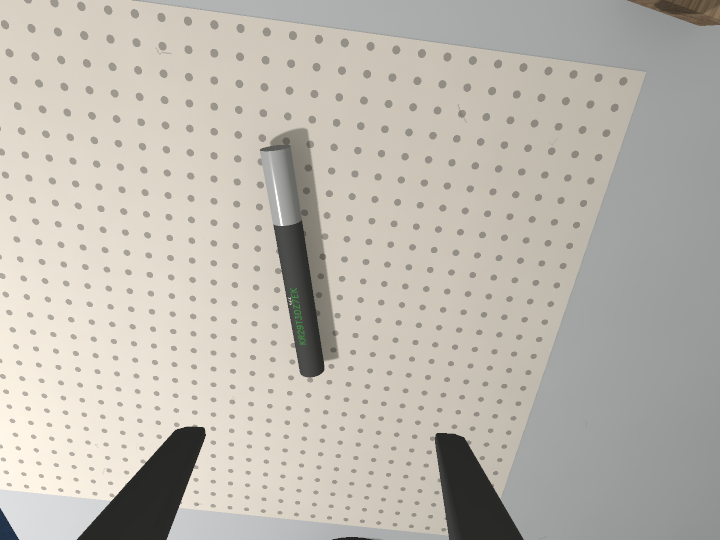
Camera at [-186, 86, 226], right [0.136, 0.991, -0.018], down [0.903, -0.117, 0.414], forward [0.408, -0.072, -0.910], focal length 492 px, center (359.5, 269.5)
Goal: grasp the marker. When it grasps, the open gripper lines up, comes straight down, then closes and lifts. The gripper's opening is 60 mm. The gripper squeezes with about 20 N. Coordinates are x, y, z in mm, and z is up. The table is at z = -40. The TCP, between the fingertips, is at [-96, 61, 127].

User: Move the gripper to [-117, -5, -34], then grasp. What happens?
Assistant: A finger hits the marker on the way in.
